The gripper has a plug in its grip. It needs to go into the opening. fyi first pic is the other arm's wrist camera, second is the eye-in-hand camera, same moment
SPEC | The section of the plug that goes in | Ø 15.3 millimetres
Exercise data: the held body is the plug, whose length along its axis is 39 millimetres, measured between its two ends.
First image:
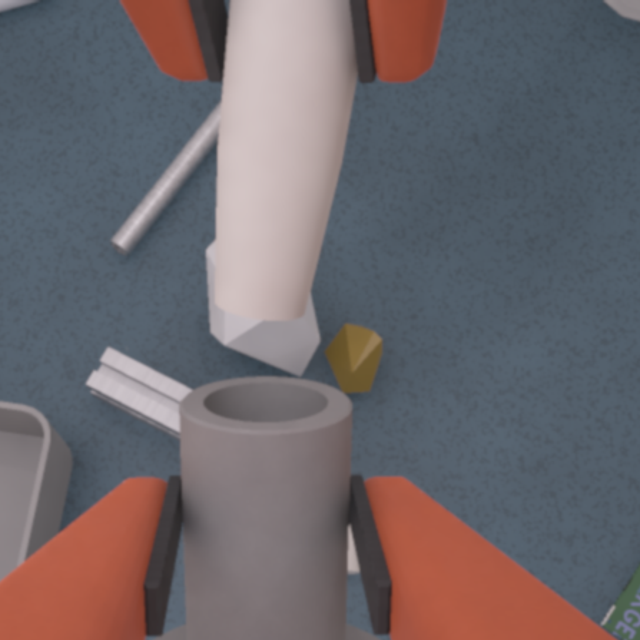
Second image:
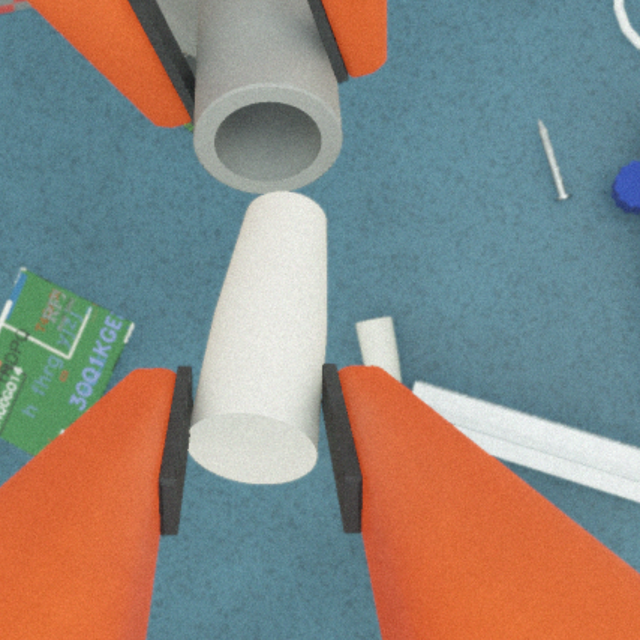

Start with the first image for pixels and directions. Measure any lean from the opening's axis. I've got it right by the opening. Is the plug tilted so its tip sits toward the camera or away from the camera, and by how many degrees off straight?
Tip away from the camera, 3°
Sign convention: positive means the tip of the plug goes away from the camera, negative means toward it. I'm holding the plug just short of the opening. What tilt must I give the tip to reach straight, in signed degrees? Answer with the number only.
-3
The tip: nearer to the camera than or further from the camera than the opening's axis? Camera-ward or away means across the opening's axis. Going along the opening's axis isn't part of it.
Further
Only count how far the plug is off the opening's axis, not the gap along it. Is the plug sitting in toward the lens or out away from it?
out
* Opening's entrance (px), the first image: (265, 401)
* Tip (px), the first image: (259, 306)
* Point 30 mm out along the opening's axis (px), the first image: (265, 161)
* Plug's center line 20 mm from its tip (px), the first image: (280, 150)
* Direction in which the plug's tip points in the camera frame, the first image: [-0.13, 0.91, 0.39]
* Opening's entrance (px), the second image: (267, 143)
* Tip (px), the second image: (285, 220)
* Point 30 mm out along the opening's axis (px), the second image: (272, 299)
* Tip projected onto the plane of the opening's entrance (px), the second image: (283, 167)
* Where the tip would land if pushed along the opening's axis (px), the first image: (260, 388)
